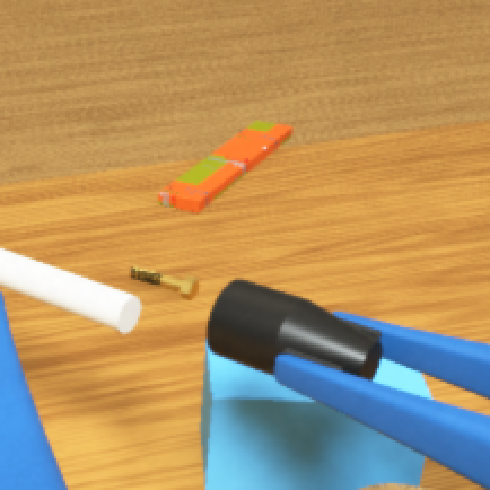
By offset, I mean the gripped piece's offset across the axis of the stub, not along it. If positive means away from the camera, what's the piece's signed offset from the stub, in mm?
+5.4 mm

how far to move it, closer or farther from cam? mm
closer, 5.4 mm

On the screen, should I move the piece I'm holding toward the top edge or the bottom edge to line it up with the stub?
bottom
